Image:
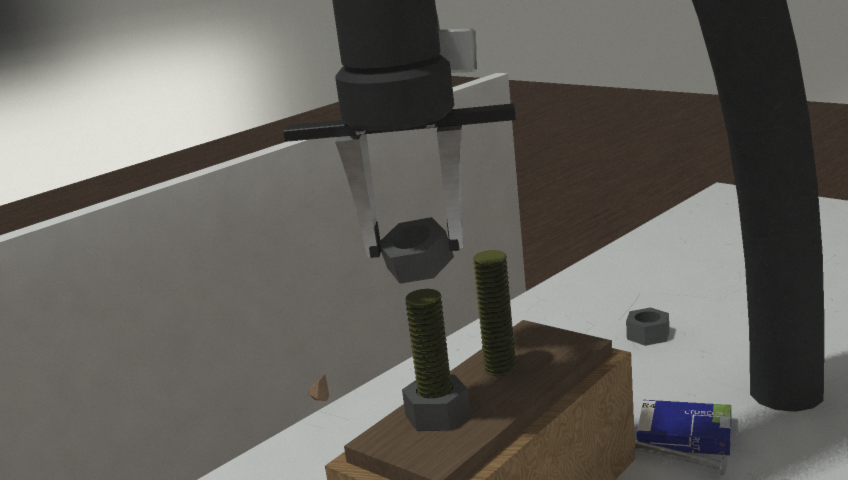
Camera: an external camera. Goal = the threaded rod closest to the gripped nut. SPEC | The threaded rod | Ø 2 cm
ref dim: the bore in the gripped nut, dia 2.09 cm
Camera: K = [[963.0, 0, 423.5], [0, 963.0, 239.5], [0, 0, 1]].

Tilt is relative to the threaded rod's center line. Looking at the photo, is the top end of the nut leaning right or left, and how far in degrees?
Left, 10°

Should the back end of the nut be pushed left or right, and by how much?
Right, 10°

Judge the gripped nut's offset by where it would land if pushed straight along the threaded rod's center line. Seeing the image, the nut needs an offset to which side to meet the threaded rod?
The left

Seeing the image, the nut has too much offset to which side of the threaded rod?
The right

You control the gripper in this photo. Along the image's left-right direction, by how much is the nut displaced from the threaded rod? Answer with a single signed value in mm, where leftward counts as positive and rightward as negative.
-0.9 mm

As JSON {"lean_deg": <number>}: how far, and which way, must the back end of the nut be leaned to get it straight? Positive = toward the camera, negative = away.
{"lean_deg": -12}

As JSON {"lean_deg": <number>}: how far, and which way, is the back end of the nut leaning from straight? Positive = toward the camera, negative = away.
{"lean_deg": 12}
